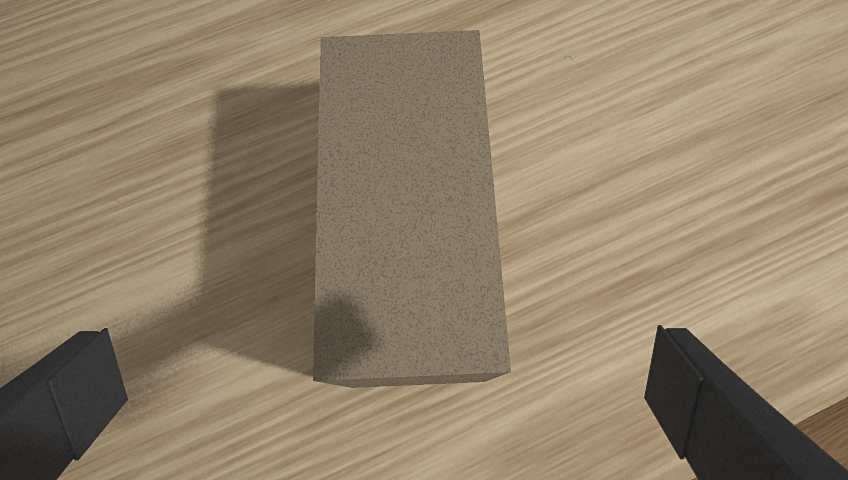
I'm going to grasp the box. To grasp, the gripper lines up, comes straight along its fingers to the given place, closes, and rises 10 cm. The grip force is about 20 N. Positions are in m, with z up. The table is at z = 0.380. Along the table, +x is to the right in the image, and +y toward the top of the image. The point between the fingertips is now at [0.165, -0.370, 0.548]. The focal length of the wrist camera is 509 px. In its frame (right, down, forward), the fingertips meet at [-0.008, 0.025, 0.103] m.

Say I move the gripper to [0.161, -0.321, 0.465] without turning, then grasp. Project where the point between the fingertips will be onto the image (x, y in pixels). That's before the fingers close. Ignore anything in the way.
[397, 249]

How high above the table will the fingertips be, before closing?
0.085 m

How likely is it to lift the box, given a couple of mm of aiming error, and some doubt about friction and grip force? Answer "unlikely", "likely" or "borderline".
likely
